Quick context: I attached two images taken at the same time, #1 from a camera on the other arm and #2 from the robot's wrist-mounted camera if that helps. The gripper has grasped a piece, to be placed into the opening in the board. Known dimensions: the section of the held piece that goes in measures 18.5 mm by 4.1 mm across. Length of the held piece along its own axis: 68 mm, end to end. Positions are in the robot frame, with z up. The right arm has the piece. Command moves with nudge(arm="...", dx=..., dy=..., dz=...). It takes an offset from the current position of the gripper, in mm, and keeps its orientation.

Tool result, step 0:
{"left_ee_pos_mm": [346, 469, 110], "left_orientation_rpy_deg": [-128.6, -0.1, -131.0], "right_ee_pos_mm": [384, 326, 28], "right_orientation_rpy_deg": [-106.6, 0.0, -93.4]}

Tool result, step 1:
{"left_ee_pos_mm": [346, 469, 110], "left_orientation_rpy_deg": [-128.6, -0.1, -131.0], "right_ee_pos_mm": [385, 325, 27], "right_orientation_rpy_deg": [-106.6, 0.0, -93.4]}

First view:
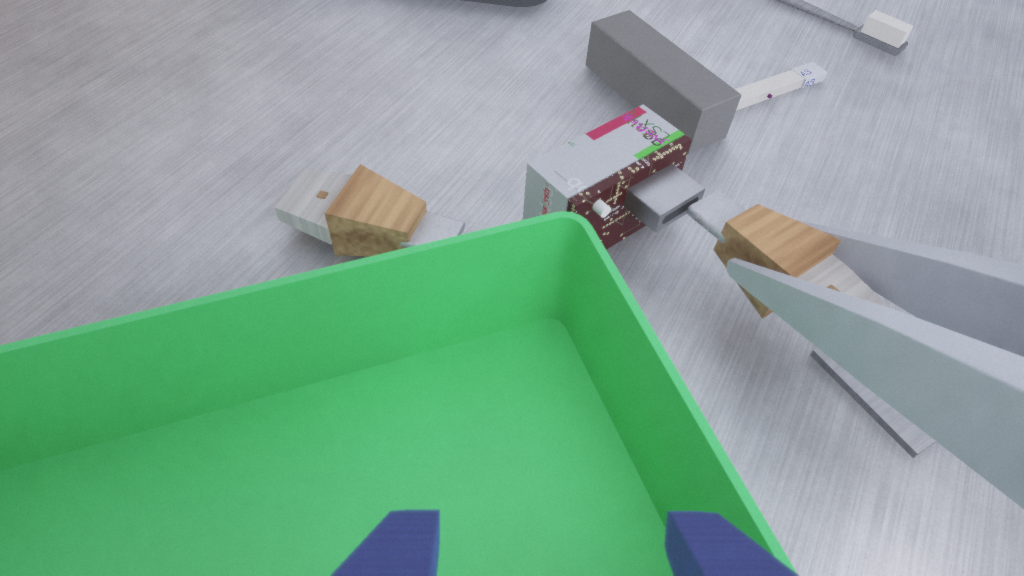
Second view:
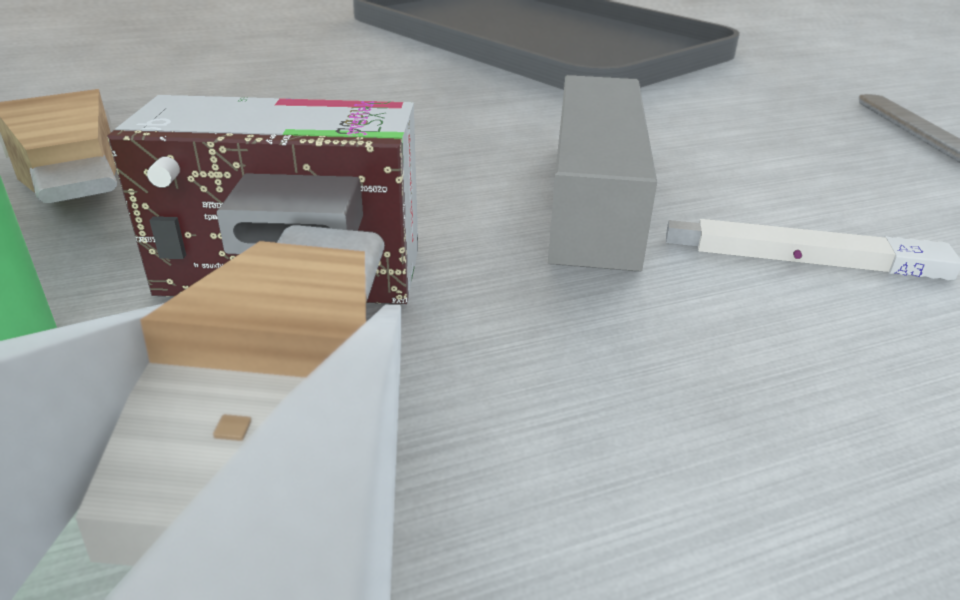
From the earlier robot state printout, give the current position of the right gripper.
[385, 325, 27]
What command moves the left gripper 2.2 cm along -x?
nudge(arm="left", dx=-22, dy=0, dz=0)
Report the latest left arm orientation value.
[-128.6, -0.1, -131.0]
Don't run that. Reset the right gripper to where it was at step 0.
nudge(arm="right", dx=-1, dy=1, dz=1)
